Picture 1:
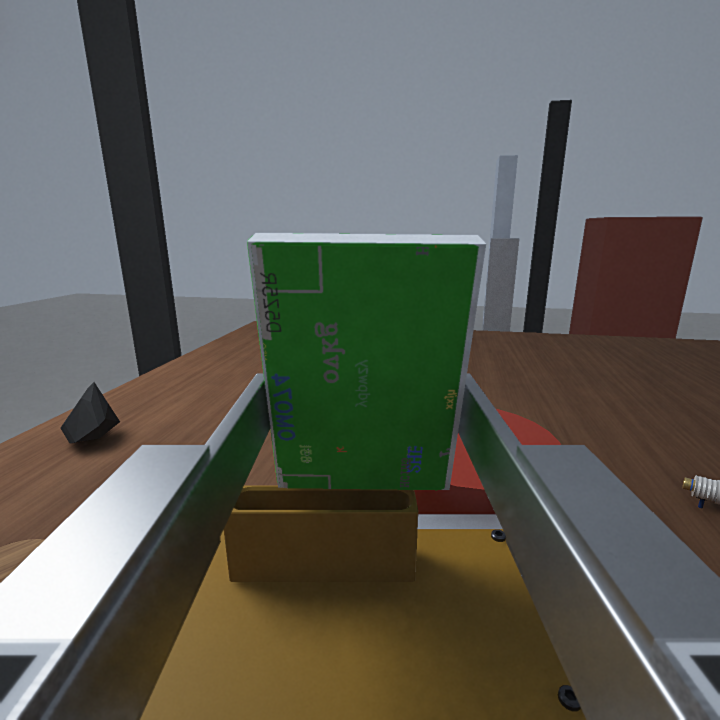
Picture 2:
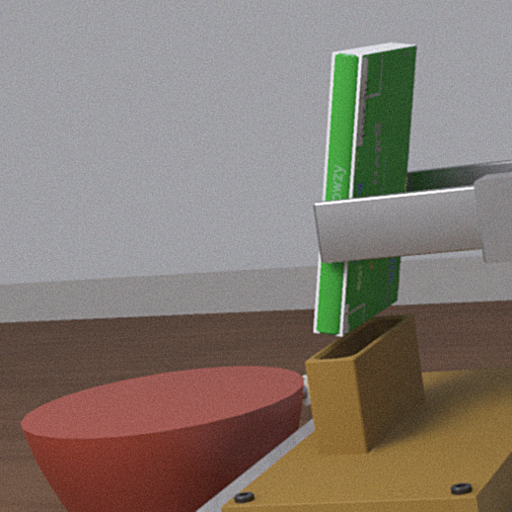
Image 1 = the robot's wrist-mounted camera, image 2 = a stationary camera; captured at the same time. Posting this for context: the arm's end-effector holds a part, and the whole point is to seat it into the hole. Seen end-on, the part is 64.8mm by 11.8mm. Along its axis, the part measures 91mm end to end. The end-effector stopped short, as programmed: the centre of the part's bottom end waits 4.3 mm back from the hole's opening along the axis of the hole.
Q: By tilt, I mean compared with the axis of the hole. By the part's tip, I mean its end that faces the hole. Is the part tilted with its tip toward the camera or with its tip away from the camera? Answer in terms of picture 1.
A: It's tilted 12° with its tip away from the camera.

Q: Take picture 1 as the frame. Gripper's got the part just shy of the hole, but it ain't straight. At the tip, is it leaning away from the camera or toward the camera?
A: Away

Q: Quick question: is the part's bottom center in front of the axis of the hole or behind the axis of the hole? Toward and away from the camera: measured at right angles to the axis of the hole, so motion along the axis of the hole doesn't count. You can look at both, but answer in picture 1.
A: Behind

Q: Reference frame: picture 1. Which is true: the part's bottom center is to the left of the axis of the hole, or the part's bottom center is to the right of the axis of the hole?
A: Right

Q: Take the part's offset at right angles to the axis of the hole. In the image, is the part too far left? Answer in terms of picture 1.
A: No

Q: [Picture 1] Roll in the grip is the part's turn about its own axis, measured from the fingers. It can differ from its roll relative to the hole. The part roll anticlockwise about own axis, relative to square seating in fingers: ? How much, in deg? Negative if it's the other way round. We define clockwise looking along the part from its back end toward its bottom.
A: -1

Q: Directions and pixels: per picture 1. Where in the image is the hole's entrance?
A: (321, 497)

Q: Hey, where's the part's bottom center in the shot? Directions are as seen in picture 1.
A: (362, 479)

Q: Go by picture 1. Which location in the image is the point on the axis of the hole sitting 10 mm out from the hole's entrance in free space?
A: (321, 474)

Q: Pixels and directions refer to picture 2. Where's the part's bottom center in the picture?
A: (357, 315)

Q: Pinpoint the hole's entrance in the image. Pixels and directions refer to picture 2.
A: (362, 336)

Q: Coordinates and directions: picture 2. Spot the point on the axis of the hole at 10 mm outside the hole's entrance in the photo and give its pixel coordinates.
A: (357, 306)

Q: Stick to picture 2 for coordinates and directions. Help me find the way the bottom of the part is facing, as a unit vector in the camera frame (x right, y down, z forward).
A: [-0.06, 0.98, 0.18]

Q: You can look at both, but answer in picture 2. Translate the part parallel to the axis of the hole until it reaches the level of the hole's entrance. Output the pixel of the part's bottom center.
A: (358, 328)

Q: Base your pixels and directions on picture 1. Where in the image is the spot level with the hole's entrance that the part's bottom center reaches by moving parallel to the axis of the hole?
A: (362, 488)
